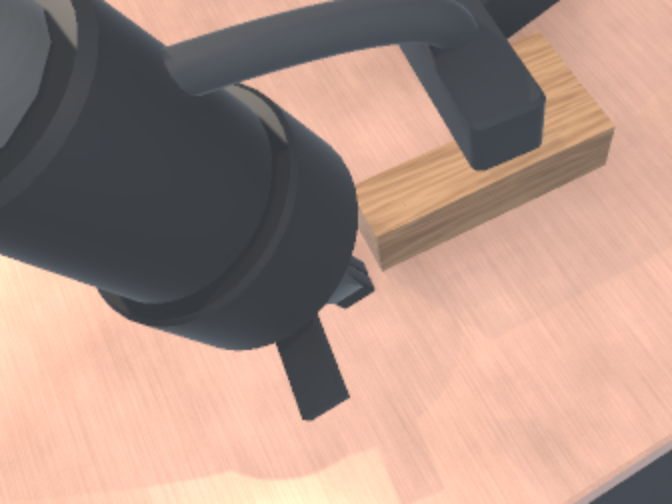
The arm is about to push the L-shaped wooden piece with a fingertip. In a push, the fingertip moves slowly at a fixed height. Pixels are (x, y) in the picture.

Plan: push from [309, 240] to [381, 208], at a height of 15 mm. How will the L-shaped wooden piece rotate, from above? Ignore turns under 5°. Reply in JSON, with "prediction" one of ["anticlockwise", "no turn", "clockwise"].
{"prediction": "no turn"}

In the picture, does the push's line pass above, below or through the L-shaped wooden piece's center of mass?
Through it

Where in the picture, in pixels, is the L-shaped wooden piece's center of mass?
[495, 153]

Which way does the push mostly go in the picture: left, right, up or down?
right
